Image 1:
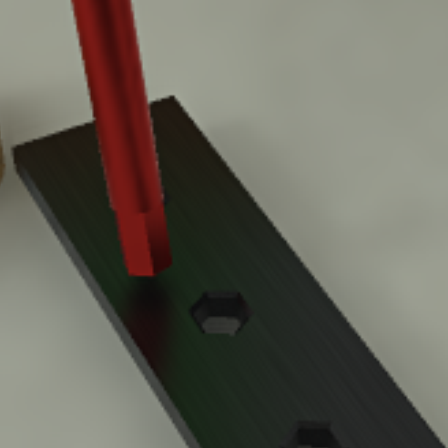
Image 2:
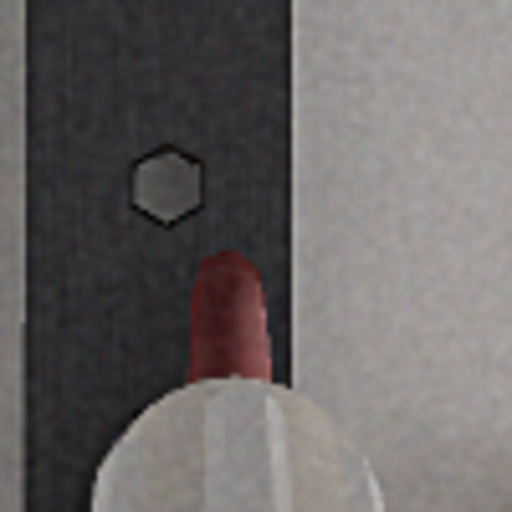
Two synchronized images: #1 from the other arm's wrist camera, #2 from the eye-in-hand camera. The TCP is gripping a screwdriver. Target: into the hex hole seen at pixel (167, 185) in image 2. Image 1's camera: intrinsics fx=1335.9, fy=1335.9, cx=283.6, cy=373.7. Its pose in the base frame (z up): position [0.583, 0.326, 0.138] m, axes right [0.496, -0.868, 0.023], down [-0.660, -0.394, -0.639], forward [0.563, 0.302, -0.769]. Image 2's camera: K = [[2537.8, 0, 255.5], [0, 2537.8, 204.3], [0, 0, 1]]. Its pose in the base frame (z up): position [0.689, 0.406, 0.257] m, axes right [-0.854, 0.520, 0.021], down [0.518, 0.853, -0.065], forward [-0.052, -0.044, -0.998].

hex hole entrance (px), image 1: [220, 312]
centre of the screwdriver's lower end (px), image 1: [148, 265]
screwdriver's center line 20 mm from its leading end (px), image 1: [124, 129]
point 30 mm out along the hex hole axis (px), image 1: [217, 133]
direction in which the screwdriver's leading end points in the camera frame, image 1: [0.08, 0.78, 0.62]
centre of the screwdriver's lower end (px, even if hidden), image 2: [226, 281]
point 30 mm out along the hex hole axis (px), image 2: [162, 160]
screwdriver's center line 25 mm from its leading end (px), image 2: [228, 336]
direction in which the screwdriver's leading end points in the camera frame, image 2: [-0.02, -0.16, 0.99]
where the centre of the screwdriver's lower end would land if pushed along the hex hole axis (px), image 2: [226, 282]
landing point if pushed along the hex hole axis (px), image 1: [149, 280]
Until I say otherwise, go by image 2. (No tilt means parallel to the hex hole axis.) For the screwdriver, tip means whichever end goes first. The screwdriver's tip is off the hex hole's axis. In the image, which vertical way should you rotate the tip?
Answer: Down
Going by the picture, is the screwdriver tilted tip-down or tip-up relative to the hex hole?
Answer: tip-up
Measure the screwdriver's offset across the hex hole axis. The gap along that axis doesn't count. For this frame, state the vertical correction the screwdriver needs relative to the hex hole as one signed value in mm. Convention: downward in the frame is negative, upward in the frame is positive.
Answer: +9.5 mm
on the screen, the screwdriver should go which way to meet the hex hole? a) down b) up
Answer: b
